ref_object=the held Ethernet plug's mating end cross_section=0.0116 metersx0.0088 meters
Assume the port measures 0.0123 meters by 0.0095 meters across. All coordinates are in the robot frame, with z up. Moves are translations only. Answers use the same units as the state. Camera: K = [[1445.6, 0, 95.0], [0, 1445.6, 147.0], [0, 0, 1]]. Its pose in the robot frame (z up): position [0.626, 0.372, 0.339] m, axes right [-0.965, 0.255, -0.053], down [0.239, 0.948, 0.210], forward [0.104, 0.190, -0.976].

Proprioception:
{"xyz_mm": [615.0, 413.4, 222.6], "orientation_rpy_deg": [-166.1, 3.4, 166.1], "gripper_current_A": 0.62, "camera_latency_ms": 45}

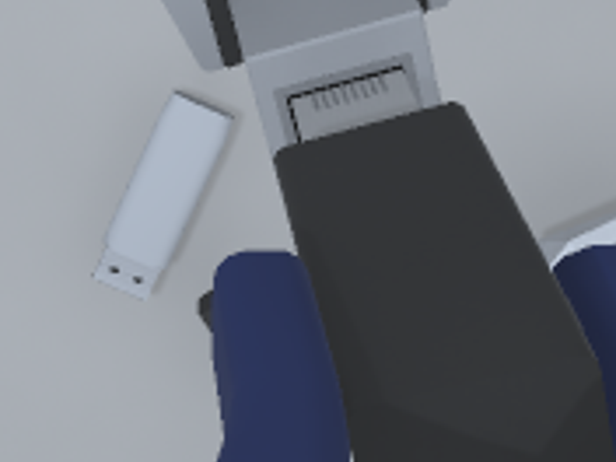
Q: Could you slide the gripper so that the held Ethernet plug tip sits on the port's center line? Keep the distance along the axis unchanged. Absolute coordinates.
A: [615.1, 413.4, 222.6]
